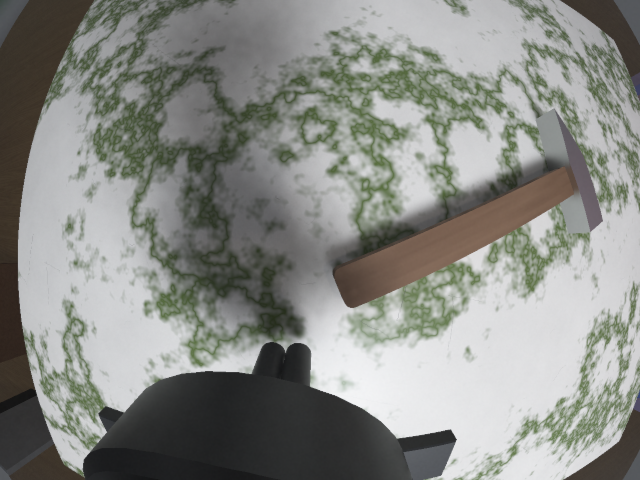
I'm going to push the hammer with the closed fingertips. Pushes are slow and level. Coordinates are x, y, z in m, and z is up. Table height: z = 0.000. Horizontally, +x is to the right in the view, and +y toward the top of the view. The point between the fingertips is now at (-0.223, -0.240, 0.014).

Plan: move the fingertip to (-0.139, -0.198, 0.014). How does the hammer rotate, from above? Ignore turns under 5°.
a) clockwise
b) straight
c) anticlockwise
b

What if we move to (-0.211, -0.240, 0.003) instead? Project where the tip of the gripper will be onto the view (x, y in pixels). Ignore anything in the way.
(310, 345)

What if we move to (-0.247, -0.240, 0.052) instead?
(219, 379)
